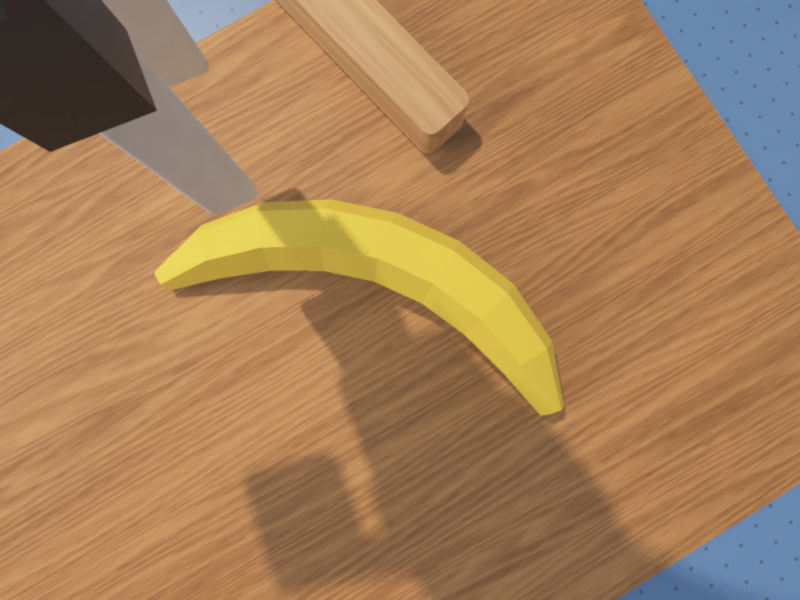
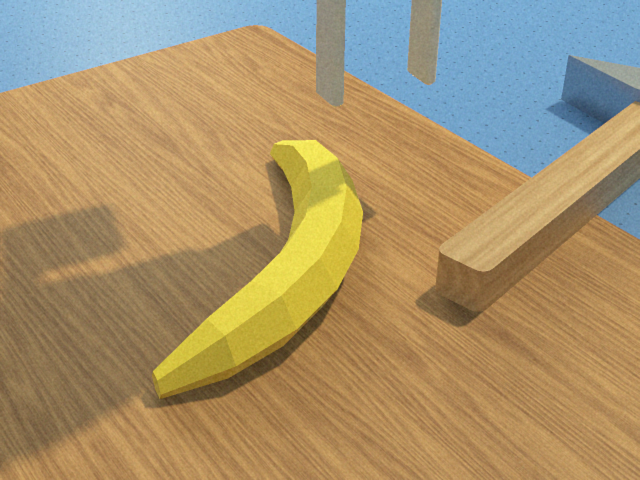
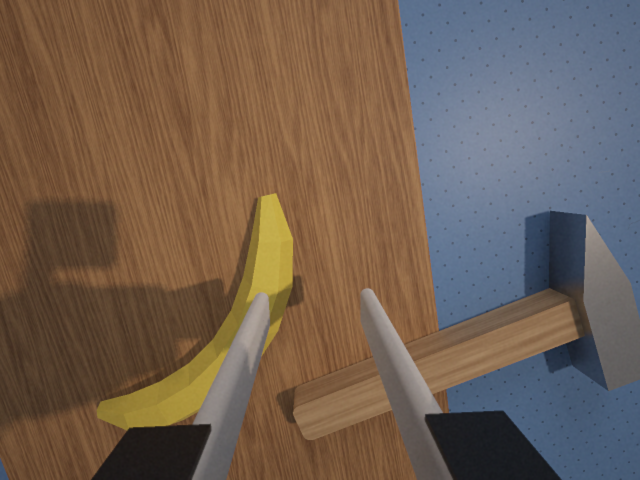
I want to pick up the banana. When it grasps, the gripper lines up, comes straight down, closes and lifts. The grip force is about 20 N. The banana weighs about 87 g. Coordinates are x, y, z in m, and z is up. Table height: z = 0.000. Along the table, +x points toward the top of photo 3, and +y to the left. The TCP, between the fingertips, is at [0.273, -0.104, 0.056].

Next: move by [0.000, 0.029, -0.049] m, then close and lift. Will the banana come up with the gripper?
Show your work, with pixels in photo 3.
Open fingertips: [231, 279] and [300, 277]
Their height above the table: 0.007 m
Way in: clear.
The fingers overlap it by 0.019 m from their tips.
Width at the pads: 0.032 m
Once gripped, the pads press on it about 10° from head-on.
Weight: about 87 g
Center of mass: [220, 343], 0.049 m horizontally from the middle of where it's gripped
The pads can hold that.
Answer: Yes.

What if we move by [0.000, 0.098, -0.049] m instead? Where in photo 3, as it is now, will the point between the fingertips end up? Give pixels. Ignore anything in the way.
[150, 279]

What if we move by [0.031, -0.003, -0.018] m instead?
[319, 237]

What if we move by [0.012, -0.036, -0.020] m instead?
[382, 270]
